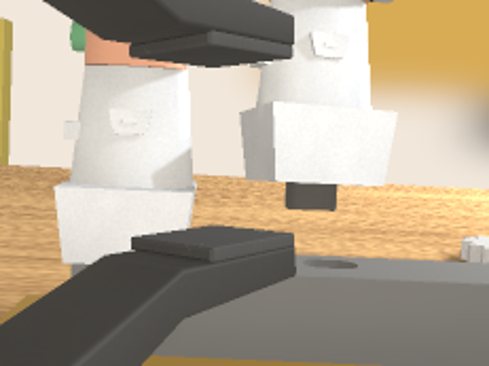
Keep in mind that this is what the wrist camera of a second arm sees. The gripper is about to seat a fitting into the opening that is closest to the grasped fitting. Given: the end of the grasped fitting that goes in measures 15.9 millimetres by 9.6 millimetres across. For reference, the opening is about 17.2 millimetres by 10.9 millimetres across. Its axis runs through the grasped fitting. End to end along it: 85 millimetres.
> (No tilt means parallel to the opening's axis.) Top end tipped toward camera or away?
away
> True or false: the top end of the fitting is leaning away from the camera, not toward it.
True
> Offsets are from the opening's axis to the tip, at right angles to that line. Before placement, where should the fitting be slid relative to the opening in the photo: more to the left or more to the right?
It should be slid more to the right.
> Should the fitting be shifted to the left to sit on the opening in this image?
No
